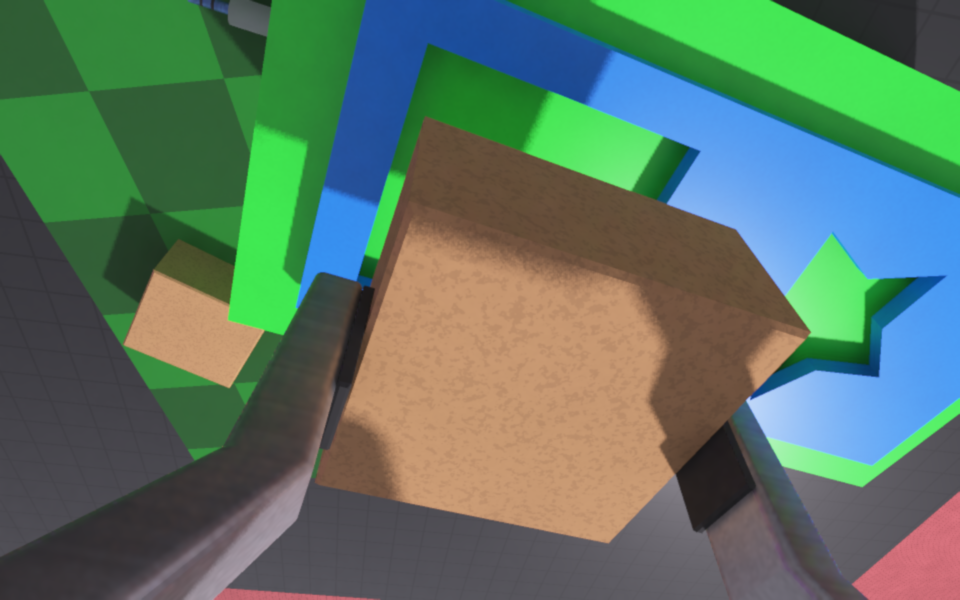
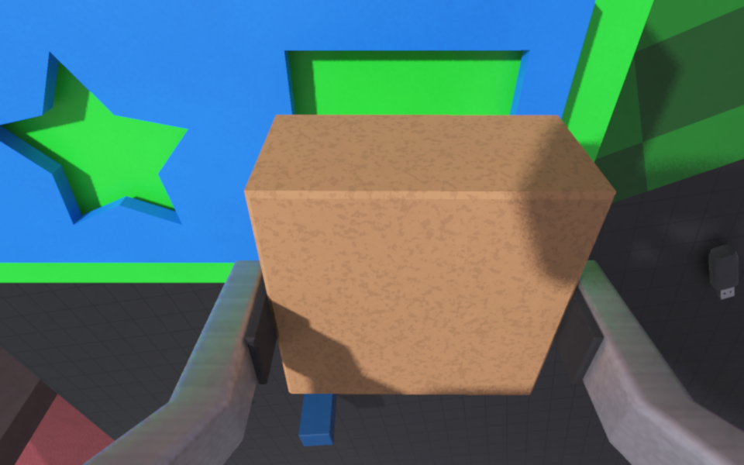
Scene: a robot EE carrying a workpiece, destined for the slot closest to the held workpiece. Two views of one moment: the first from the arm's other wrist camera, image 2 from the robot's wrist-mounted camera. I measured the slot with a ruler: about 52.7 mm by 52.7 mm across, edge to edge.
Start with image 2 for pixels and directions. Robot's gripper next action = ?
It's lined up and straight, so push it straight in.
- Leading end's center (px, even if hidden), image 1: (522, 302)
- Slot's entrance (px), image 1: (513, 224)
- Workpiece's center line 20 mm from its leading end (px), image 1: (532, 392)
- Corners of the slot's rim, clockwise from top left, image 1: (427, 42), (701, 151), (573, 349), (354, 286)
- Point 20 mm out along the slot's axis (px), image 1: (519, 282)
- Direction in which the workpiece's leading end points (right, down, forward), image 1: [-0.01, -0.61, 0.79]
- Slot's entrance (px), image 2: (401, 158)
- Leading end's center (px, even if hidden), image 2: (409, 223)
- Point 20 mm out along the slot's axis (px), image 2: (406, 204)
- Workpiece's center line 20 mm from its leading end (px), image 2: (415, 295)
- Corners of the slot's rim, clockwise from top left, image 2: (284, 50), (530, 50), (488, 238), (307, 238)
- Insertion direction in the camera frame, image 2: [0.00, -0.63, 0.77]
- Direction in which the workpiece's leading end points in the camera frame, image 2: [0.01, -0.63, 0.77]
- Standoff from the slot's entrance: 26.1 mm
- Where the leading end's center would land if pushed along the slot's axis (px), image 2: (402, 159)
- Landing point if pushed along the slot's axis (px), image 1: (513, 223)
